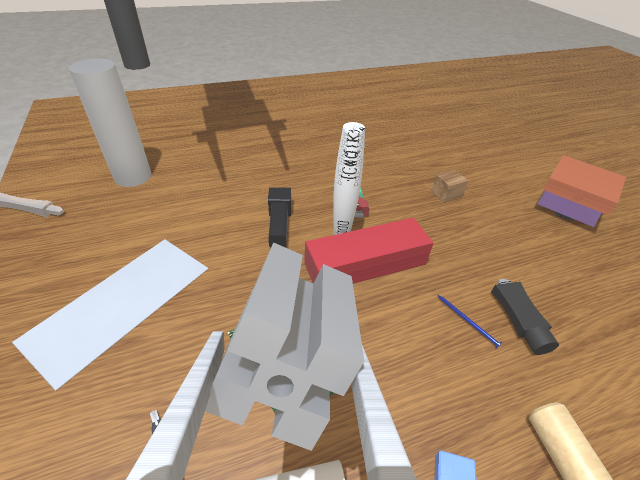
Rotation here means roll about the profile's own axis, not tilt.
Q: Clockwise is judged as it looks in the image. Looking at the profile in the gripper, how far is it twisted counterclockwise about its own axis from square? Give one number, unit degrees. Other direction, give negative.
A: -21
